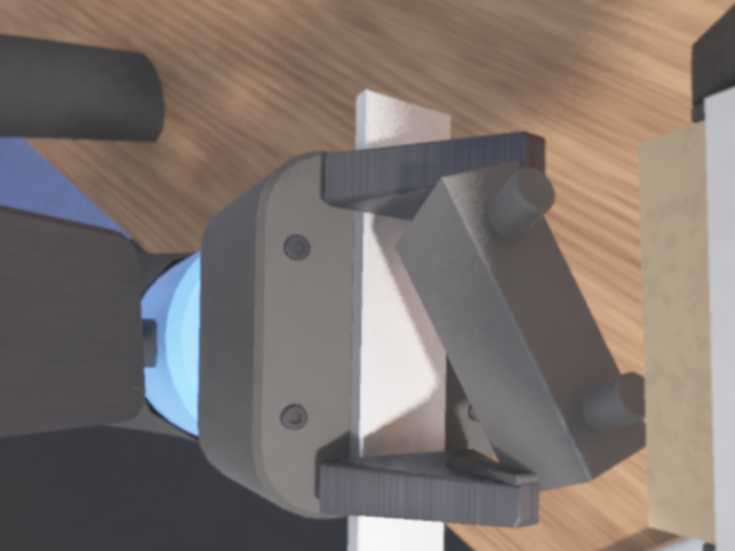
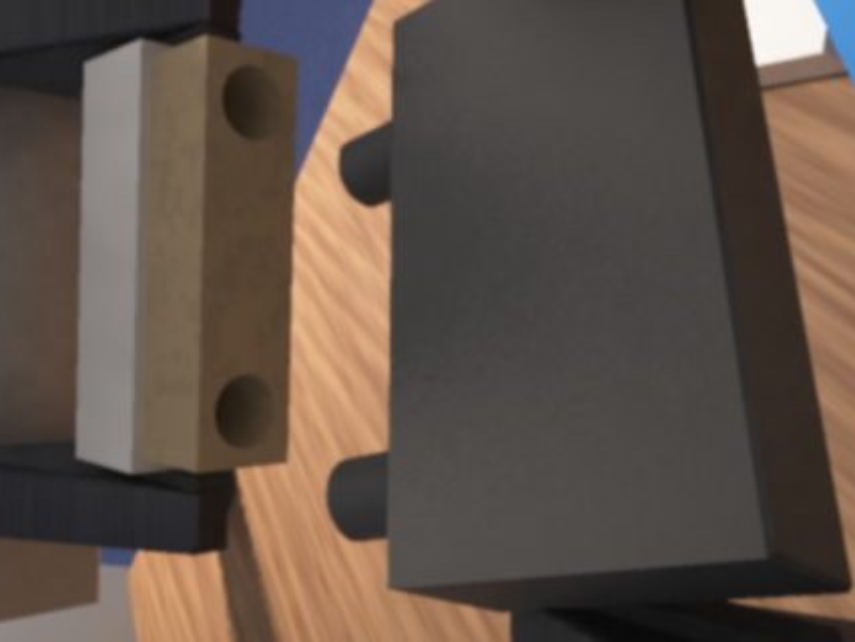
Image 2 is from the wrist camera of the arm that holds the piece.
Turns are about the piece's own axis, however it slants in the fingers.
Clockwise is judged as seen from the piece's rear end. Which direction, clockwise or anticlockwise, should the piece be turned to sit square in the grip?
Anticlockwise
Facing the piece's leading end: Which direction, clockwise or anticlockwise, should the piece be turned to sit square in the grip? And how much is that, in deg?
23° clockwise
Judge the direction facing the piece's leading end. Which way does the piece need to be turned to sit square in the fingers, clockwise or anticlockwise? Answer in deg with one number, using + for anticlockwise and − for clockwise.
-23
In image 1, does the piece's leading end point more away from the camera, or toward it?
Toward
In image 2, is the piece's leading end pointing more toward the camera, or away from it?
Away
